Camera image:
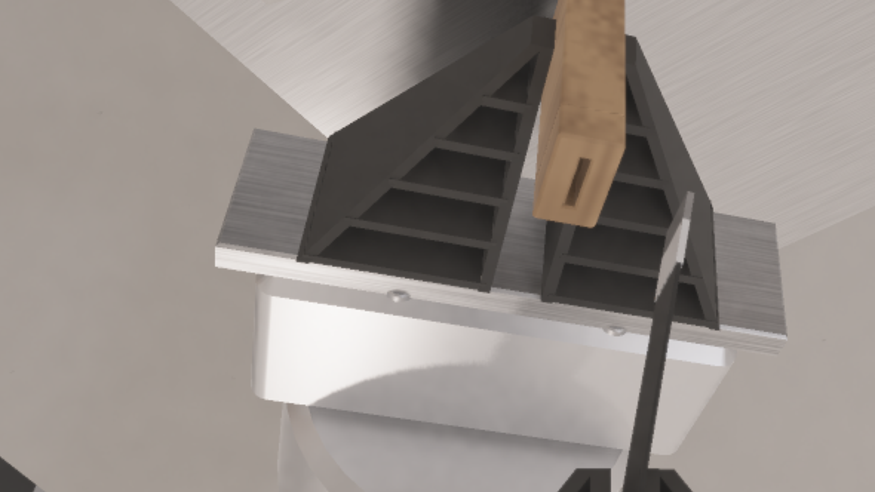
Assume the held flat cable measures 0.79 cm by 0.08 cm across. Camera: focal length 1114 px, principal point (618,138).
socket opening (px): (577,184)
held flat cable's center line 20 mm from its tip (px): (654,361)
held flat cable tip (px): (680,213)
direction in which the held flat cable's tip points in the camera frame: [0.17, -0.70, 0.69]
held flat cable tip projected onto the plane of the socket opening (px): (679,187)
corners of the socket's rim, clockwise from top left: (580,159), (591,161), (574,208), (563,206)
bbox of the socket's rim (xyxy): [563, 159, 591, 208]
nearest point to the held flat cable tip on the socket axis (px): (576,210)
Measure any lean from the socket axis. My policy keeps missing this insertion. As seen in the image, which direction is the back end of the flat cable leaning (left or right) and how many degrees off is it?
Left, 9.4 degrees
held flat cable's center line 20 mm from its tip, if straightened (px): (687,362)
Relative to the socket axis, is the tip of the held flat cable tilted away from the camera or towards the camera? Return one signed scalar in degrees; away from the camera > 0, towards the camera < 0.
-0.7
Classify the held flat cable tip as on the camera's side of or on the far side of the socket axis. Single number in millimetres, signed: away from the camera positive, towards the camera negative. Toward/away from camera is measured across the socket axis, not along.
0.5
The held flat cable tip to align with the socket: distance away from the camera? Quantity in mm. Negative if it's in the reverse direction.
-0.5
